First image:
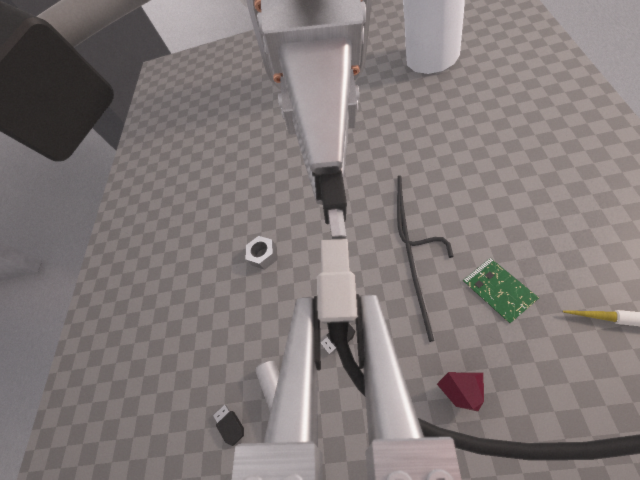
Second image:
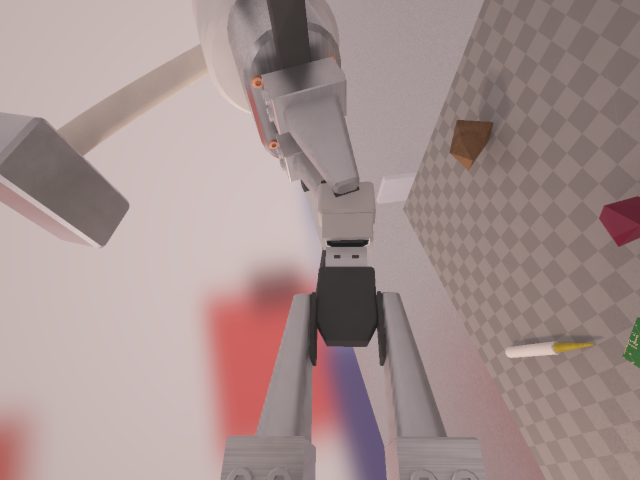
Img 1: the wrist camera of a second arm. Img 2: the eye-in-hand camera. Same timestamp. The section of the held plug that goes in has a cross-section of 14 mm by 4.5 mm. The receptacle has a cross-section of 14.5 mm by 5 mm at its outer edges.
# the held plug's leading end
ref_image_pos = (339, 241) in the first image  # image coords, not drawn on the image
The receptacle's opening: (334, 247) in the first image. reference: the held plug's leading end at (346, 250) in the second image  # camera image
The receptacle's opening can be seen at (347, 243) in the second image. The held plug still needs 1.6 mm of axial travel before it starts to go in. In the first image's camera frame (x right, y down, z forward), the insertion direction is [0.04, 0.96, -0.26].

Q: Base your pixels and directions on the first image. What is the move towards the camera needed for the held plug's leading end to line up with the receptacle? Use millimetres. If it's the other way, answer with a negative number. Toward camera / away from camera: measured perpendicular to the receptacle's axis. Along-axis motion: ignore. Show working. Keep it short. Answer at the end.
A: The first image: leading end at (339, 241), receptacle at (334, 247)
The second image: leading end at (346, 250), receptacle at (347, 243)
Let g be the gap along the axis, d the offset away from the first image's camera, and s the offset to the right in the first image
s ≈ 1.7 mm
In the first image it looks 1.7 mm out along the axis: 0.97 g - 0.25 d = 1.7
In the second image it looks -0.5 mm across the axis (right is positive): 1.0 d - 0.01 s = -0.5
Solving: g = 1.6 mm, d = -0.5 mm
So: -0.5
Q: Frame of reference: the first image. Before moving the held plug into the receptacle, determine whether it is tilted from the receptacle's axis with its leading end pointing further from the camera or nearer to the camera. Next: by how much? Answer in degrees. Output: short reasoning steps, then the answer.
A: Leading end at (339, 241)
20 mm back along its center line: (331, 185)
If it were straight, that would be at (336, 185)
The difference has a component of 0.5 px nearer to the camera
At about 1.25 px/mm, that's 0.5 / 1.25 = 0.4 mm
Its rear end leans asin(0.4 / 20) = 1° that way, so its leading end points further from the camera
So: 1° further
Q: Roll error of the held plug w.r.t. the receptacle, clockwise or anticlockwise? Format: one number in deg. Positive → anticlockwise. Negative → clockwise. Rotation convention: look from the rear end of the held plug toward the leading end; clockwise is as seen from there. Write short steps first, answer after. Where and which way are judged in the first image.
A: Across its leading end, its midline runs from (332, 242) to (346, 240)
Matched to the receptacle, that would run from (332, 242) to (346, 240)
So it's rolled about 0°
So: 0
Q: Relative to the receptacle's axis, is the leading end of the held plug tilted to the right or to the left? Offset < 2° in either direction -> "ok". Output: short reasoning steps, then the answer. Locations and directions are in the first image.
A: Leading end at (339, 241)
20 mm back along its center line: (331, 185)
If it were straight, that would be at (336, 185)
The difference has a component of 5.3 px to the left
At about 2.93 px/mm, that's 5.3 / 2.93 = 1.8 mm
Its rear end leans asin(1.8 / 20) = 5° that way, so its leading end points to the right
So: right
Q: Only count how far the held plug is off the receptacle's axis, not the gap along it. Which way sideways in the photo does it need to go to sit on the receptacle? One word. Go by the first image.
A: left
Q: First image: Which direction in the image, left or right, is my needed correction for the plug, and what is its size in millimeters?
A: Left, 1.7 mm
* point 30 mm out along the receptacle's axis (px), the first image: (330, 164)
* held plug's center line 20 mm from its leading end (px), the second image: (346, 301)
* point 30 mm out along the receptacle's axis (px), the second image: (350, 328)
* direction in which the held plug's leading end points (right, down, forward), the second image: [0.03, -0.81, 0.59]
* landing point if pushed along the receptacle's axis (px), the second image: (346, 246)
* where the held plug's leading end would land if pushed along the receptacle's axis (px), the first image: (339, 246)
